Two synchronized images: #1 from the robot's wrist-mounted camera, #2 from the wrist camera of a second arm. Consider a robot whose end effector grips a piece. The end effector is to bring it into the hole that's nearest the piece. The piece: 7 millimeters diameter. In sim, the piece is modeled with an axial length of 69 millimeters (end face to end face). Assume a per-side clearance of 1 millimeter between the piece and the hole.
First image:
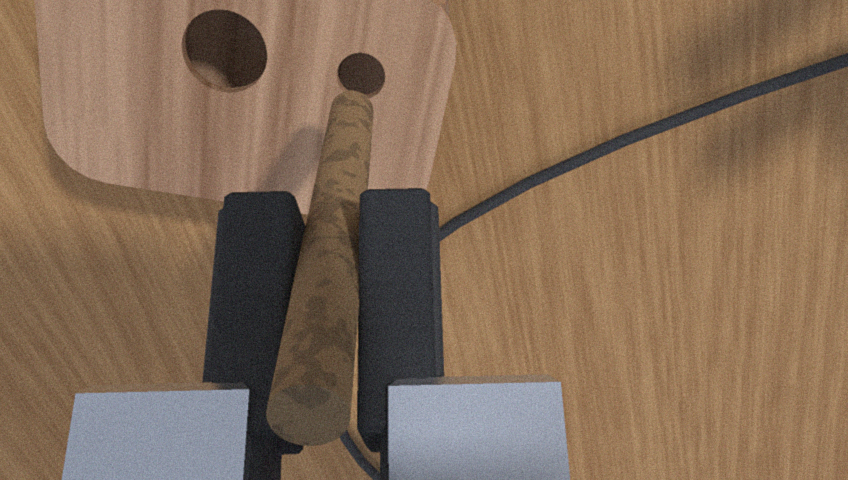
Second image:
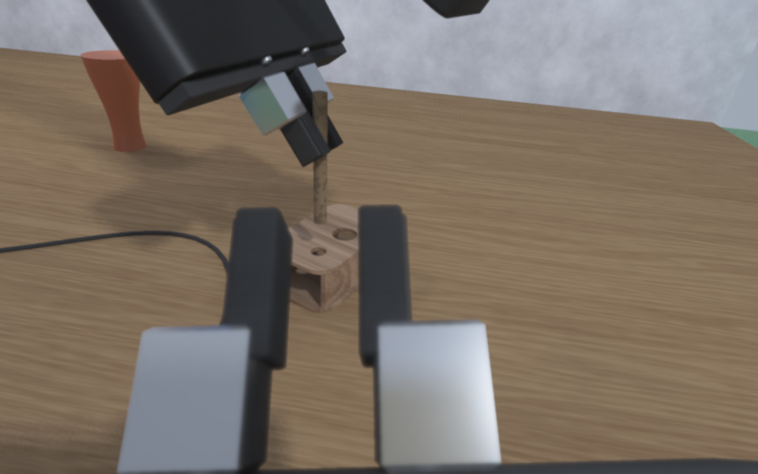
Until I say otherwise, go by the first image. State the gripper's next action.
It's lined up and straight, so guide it straight in.
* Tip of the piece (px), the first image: (352, 111)
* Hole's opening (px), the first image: (360, 76)
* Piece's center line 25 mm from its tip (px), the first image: (342, 180)
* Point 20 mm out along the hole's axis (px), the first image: (354, 117)
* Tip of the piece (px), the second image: (320, 221)
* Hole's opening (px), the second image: (318, 251)
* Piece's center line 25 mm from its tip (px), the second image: (320, 179)
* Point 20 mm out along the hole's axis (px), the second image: (318, 220)
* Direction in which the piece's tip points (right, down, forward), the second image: [-0.07, 0.86, 0.51]
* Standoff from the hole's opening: 1.90 cm
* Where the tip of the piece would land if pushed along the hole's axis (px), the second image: (320, 251)
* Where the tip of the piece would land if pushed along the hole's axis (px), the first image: (358, 72)
